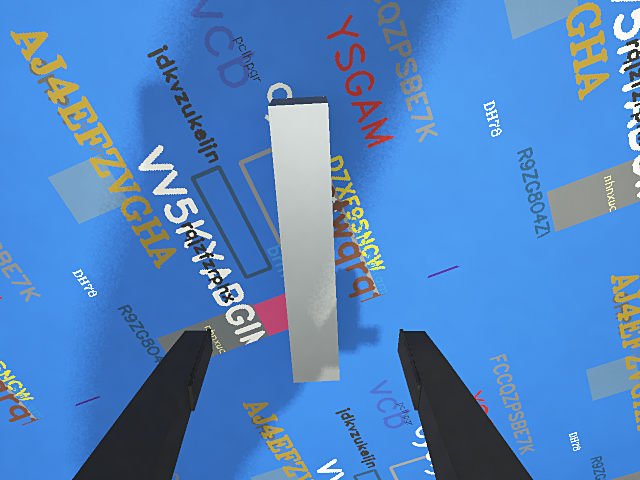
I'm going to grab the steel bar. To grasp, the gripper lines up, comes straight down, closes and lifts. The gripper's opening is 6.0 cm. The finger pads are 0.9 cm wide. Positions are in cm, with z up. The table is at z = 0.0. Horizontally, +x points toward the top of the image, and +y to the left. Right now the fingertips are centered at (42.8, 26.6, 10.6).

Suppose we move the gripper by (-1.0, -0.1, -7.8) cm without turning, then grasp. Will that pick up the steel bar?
No.

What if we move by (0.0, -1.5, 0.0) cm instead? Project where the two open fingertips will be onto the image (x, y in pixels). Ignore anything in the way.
(257, 338) and (443, 339)

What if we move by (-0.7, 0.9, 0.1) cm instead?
(184, 358) and (369, 358)

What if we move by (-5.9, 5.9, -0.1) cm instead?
(69, 471) and (231, 470)

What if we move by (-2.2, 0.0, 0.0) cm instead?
(217, 392) and (394, 391)
